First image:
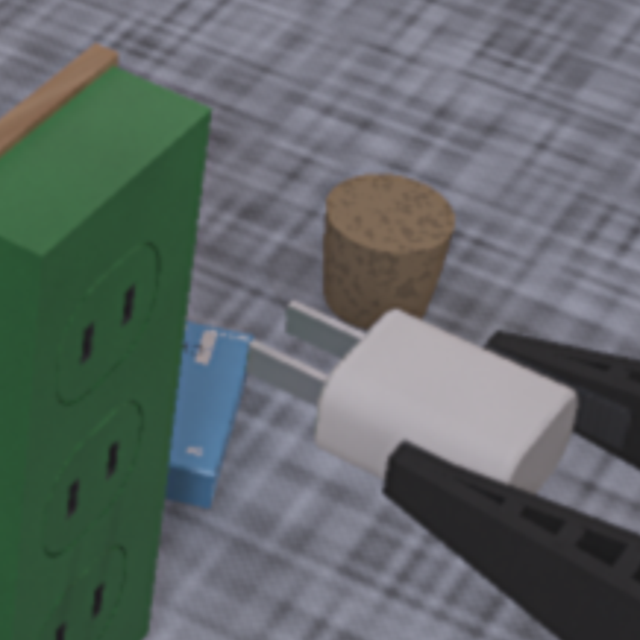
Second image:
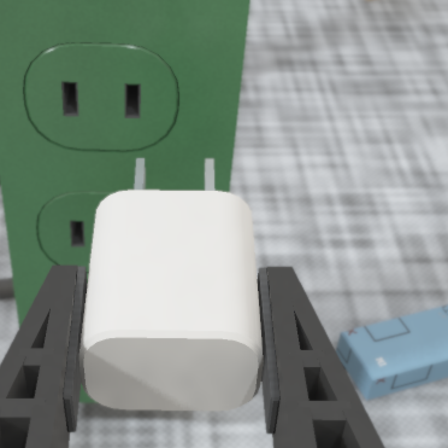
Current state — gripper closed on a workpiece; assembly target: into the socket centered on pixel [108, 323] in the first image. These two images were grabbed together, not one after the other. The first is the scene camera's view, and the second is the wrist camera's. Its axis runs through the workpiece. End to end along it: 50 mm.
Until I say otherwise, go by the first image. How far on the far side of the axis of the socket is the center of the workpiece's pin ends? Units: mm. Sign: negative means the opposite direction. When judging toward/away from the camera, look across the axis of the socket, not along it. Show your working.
The first image: tip at (267, 335), socket at (108, 323)
The second image: tip at (174, 171), socket at (101, 100)
Let g be the gap along the axis, d the offset away from the first image's camera, and s the offset downward in the first image
s ≈ -10.0 mm
In the first image it looks 24.8 mm out along the axis: 0.93 g + 0.38 d = 24.8
In the second image it looks 15.0 mm across the axis (right is positive): 0.8 d - 0.6 s = 15.0
Solving: g = 22.1 mm, d = 11.2 mm
Answer: 11.2

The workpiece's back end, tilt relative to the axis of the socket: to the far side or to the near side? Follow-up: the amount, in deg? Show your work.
If it were straight, the workpiece would be seen about 71° from end-on
It's seen about 70° from end-on
Its back end leans 71 - 70 = 1° to the near side, so its tip points to the far side
Answer: Near side, 1°
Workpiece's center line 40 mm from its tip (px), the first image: (482, 437)
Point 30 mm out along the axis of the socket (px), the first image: (262, 399)
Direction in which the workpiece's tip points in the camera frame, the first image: [-0.78, -0.36, 0.51]
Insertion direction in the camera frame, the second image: [0.02, -0.72, 0.70]
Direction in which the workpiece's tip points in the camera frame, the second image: [0.03, -0.71, 0.70]
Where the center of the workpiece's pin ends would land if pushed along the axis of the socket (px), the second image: (175, 105)
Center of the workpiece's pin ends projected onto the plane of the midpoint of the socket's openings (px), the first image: (155, 282)
